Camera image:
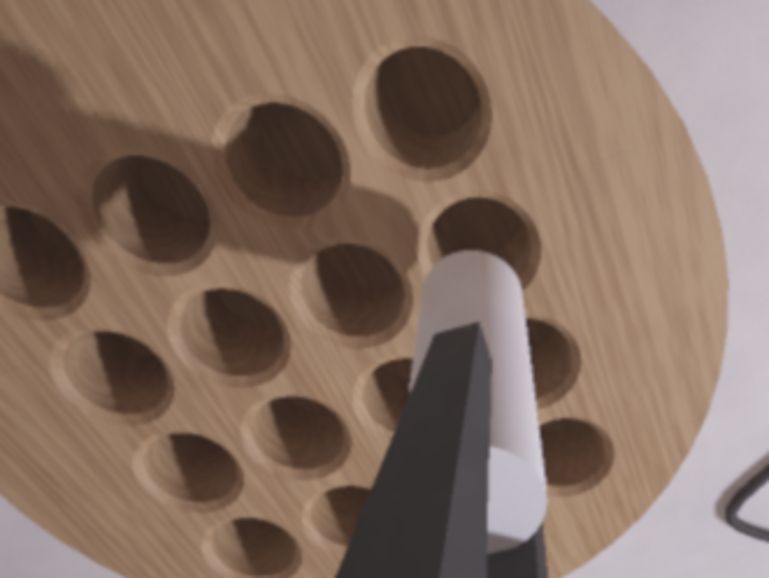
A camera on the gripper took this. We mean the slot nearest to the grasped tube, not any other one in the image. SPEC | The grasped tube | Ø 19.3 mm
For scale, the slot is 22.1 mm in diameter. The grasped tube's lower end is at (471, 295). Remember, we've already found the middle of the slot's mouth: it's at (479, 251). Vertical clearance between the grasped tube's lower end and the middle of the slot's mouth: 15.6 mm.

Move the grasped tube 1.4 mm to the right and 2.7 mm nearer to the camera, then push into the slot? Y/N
Yes. It's already straight, so go ahead.
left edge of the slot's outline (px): (426, 249)
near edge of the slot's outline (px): (480, 200)
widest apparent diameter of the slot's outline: 106 px
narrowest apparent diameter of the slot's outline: 99 px
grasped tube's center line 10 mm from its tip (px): (472, 319)
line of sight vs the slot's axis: 22°
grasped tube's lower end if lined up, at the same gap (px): (479, 283)
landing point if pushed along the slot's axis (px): (472, 263)
